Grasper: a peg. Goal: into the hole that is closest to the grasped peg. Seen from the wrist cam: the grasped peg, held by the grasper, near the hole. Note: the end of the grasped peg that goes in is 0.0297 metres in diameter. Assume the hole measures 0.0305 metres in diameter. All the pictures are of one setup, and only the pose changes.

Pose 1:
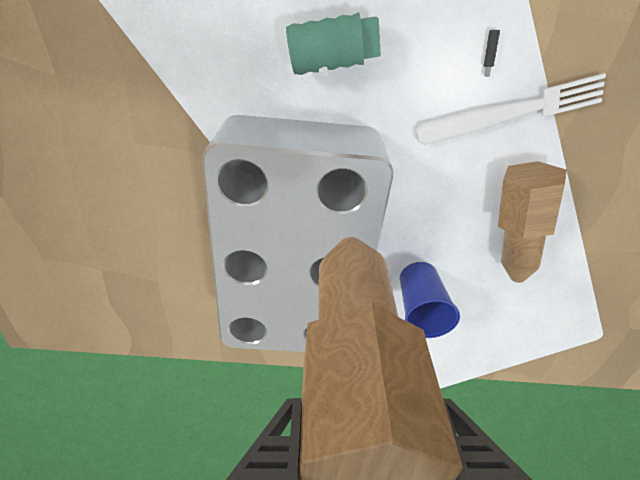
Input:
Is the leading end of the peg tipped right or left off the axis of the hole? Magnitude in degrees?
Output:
0°
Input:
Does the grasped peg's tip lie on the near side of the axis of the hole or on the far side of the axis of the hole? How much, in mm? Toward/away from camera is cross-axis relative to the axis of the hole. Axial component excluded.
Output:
6.0 mm to the near side
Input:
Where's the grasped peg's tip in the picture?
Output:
(350, 247)
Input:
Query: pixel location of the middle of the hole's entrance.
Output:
(341, 191)
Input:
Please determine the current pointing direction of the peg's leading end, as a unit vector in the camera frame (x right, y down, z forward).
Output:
[0.00, -0.57, 0.82]
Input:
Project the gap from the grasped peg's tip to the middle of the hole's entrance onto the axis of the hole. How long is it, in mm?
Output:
67.0 mm

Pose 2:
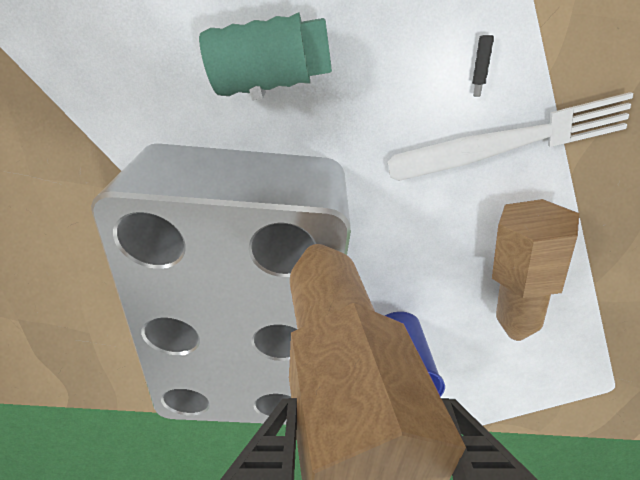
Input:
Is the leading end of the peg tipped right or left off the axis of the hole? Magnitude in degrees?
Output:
10° left
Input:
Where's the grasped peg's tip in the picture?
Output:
(316, 254)
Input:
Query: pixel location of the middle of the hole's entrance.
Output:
(283, 251)
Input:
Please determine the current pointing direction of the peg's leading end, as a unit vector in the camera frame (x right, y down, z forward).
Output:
[-0.18, -0.53, 0.83]
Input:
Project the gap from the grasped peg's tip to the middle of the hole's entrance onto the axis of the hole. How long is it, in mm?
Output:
1.3 mm

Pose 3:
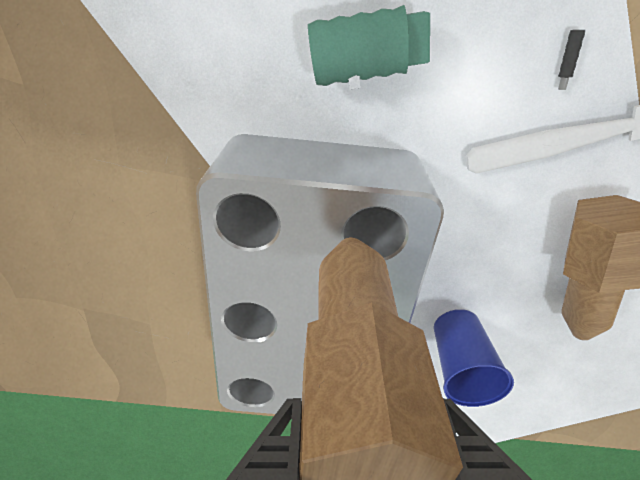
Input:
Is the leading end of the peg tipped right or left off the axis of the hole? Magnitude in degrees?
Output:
2° left
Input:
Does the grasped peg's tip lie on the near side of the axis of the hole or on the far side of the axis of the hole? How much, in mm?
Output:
0.4 mm to the far side
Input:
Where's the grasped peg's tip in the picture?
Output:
(350, 248)
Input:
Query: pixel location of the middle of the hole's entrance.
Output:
(374, 235)
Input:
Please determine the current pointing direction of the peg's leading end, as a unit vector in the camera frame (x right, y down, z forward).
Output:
[0.00, -0.57, 0.82]
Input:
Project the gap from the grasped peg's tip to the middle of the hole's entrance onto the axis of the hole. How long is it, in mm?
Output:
7.8 mm
